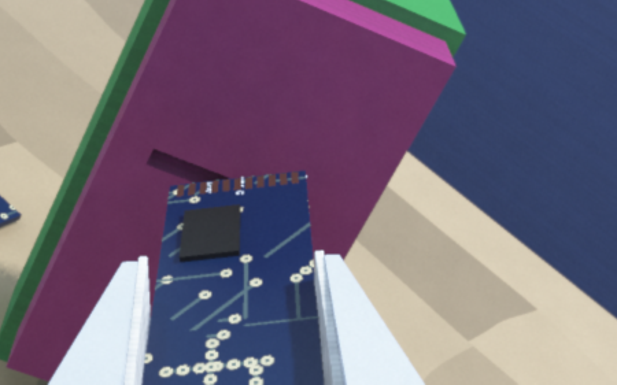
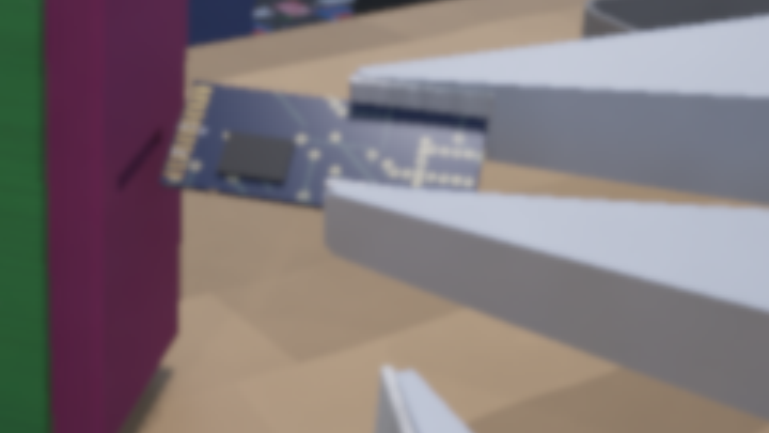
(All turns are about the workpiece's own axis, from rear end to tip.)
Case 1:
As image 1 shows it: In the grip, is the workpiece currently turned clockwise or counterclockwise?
Counterclockwise
